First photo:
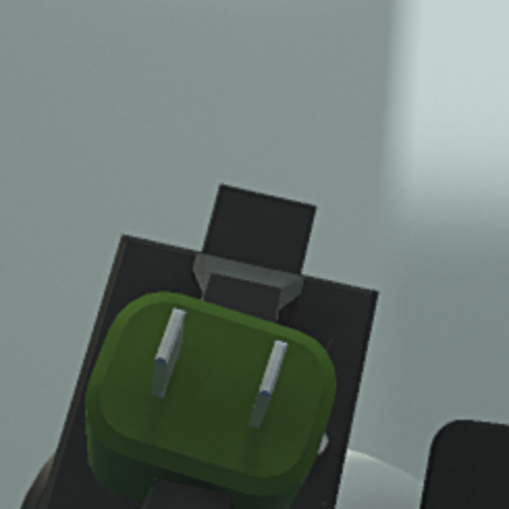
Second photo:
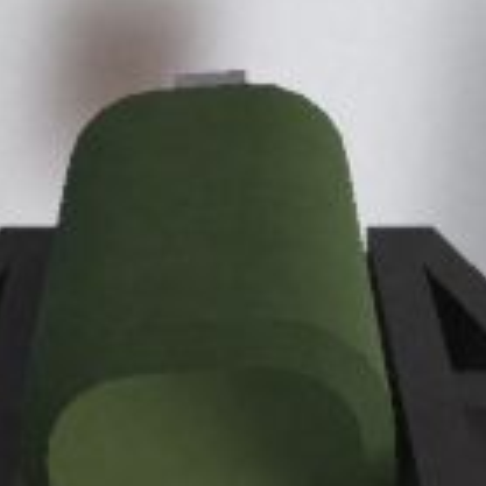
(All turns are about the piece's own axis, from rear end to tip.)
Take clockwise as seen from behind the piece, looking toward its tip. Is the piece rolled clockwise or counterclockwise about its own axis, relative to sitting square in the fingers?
counterclockwise

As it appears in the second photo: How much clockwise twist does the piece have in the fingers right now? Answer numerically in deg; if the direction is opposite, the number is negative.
-5

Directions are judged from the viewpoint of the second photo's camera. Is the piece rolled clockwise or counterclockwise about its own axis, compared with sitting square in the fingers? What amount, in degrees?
counterclockwise, 5 deg

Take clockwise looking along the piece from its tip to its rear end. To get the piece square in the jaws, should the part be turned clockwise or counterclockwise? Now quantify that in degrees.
counterclockwise, 5 deg
